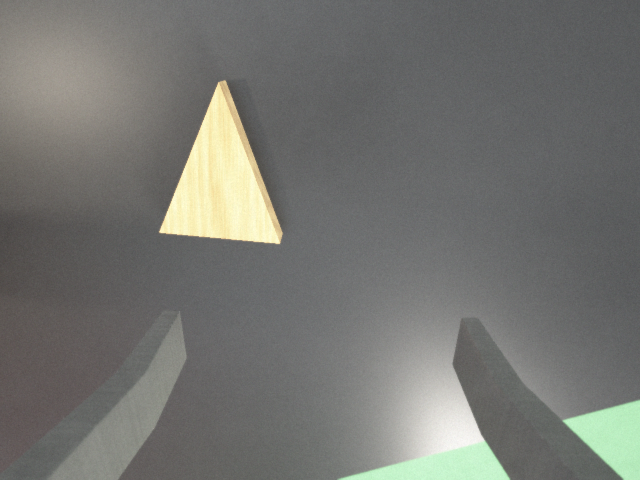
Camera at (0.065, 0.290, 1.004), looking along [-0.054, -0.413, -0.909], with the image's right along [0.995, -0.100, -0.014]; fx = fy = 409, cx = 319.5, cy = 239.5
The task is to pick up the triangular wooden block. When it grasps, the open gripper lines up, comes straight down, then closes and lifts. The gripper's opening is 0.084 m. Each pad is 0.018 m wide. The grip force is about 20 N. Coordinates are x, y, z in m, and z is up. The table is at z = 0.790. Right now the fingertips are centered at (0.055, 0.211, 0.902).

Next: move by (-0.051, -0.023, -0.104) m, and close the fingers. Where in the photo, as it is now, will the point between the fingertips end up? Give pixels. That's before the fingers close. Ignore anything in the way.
(236, 261)

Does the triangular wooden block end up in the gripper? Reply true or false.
false

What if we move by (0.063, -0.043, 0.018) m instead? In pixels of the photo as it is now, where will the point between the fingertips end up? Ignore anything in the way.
(540, 476)

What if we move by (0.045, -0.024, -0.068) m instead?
(421, 282)

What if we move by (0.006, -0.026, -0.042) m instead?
(341, 325)

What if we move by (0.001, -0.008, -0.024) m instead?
(324, 313)

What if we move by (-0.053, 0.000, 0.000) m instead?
(151, 350)

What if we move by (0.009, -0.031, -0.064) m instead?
(347, 304)

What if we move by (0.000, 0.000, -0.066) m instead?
(321, 245)

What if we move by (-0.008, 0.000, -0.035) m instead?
(300, 283)
